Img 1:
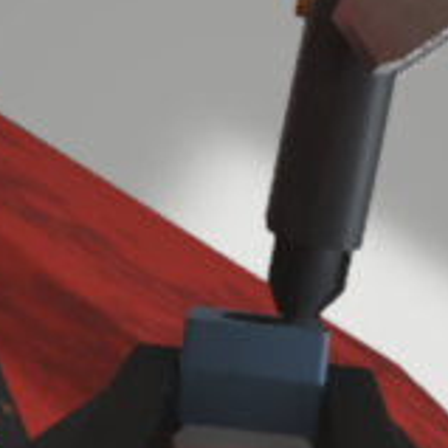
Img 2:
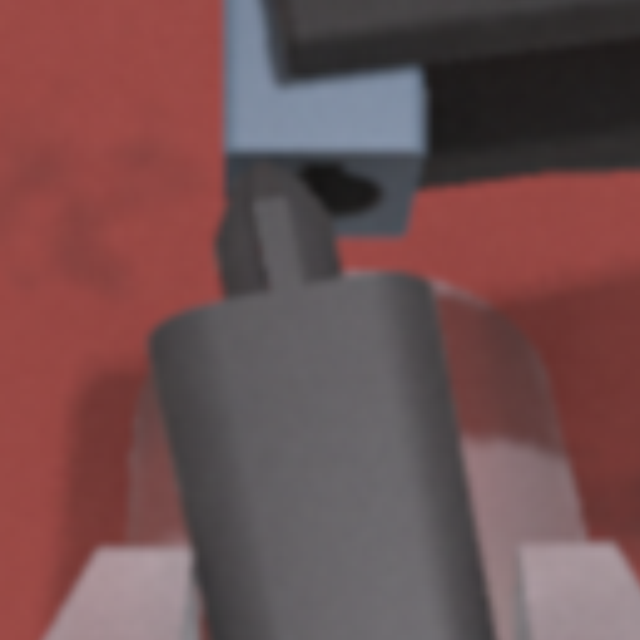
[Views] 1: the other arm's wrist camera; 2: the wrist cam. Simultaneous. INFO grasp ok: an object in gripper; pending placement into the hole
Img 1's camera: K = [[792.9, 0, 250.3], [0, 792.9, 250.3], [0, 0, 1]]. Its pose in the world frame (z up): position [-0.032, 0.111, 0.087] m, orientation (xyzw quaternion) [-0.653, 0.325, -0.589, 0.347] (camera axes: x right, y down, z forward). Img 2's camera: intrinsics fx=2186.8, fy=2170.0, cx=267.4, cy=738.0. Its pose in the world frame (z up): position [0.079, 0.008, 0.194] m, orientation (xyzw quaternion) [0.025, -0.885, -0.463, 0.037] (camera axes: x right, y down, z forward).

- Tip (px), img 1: (293,314)
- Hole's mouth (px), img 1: (258,318)
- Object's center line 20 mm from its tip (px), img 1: (325,155)
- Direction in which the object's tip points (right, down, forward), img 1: [-0.18, 0.96, 0.20]
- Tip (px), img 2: (262,180)
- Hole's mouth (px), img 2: (319,196)
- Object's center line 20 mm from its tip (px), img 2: (315,448)
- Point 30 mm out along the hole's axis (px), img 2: (322,608)
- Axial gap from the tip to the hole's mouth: 0.6 mm
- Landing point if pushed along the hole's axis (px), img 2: (262,172)
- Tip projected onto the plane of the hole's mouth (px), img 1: (292,318)
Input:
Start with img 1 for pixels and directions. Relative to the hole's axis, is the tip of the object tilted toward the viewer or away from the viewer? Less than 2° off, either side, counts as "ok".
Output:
Away
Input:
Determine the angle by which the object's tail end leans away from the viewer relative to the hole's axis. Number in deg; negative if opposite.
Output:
-10
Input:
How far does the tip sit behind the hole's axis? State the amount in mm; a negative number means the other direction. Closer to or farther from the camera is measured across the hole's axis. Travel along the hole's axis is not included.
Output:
4.2
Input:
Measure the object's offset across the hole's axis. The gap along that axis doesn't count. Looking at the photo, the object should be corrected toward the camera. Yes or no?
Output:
Yes
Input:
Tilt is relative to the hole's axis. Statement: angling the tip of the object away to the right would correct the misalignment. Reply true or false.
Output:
true
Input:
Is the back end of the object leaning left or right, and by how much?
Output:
Right, 5°
